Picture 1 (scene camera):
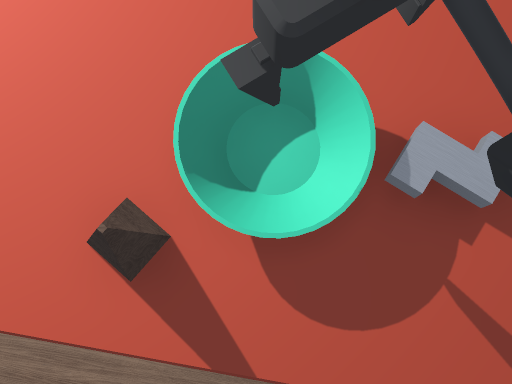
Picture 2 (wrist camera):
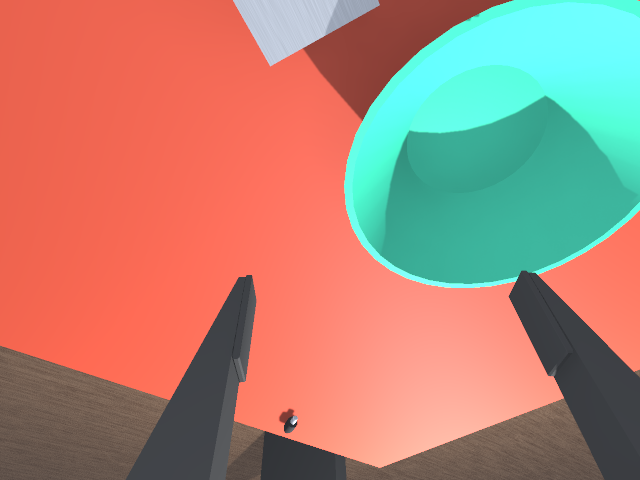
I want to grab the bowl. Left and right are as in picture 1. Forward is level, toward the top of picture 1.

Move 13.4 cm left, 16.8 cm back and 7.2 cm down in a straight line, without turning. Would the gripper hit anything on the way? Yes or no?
Yes
